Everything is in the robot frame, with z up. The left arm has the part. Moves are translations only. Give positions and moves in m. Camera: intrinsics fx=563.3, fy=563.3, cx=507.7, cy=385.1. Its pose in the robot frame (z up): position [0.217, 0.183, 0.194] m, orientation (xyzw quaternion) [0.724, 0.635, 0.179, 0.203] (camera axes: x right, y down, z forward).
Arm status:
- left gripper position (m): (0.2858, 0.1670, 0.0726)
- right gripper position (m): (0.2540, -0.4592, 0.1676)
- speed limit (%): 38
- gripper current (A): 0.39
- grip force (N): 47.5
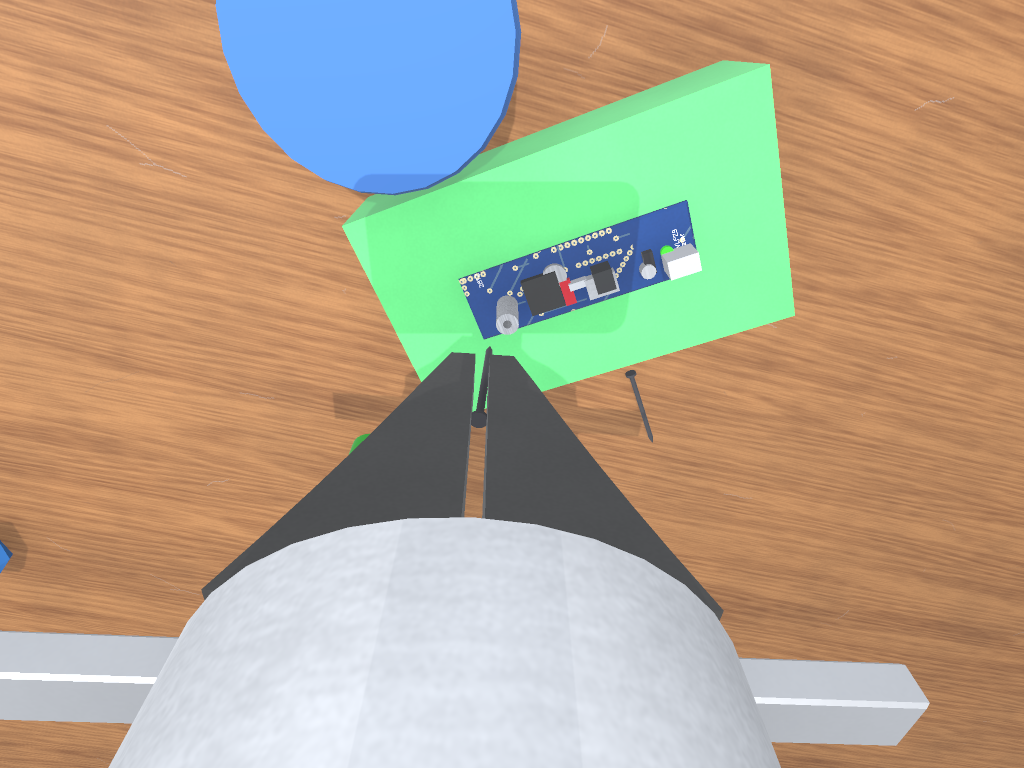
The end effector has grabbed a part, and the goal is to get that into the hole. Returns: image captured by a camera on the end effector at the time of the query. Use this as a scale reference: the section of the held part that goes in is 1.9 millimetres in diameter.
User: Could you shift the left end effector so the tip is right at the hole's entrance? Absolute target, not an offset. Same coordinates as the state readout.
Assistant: (0.2809, 0.1726, 0.0701)

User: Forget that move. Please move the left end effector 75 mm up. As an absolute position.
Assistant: (0.2858, 0.1670, 0.1476)
